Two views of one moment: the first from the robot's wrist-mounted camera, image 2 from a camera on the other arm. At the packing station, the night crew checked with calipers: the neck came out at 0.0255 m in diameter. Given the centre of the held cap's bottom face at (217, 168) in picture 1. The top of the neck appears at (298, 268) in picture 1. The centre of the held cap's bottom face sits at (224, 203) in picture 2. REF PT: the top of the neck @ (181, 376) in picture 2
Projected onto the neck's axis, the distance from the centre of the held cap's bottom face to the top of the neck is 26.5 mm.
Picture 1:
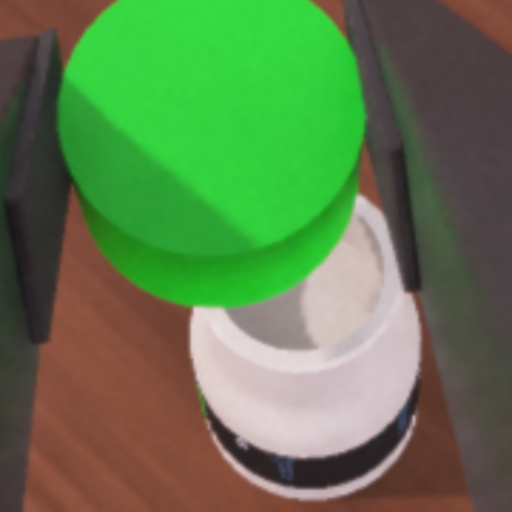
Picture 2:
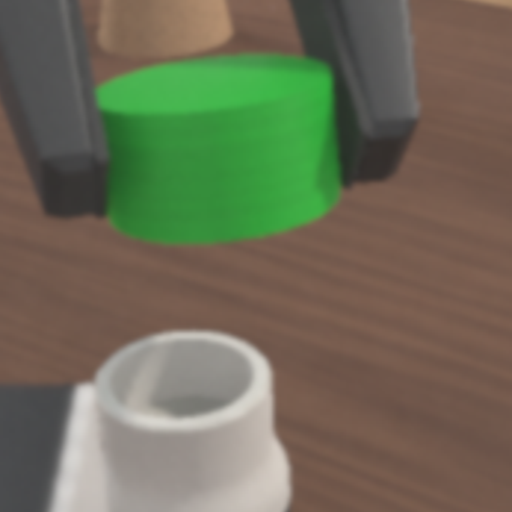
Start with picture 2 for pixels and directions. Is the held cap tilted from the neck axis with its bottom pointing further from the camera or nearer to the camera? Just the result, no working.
Nearer

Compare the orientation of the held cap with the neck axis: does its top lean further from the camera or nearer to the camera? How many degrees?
Further, 7 degrees

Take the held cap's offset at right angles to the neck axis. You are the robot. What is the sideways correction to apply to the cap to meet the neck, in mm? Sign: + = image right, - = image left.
-7.6 mm

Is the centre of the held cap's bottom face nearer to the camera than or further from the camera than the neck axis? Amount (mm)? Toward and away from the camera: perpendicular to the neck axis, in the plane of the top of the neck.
Further, 1.2 mm

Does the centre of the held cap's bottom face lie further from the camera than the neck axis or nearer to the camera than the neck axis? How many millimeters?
Further, 1.2 mm

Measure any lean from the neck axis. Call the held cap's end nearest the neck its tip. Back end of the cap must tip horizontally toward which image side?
Right

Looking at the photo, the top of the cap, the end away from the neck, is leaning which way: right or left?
left

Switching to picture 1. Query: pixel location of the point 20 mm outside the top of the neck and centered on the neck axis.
(290, 188)

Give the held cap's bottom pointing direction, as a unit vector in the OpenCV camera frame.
[0.05, 0.55, 0.84]

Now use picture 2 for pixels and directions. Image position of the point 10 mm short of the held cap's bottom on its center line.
(215, 132)

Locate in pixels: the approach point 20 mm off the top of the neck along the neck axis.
(170, 254)

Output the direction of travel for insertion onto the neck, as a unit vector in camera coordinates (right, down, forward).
[0.05, 0.75, 0.65]

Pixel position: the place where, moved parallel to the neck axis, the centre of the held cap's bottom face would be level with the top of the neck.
(234, 367)

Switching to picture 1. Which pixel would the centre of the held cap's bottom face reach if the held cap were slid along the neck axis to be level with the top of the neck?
(235, 276)
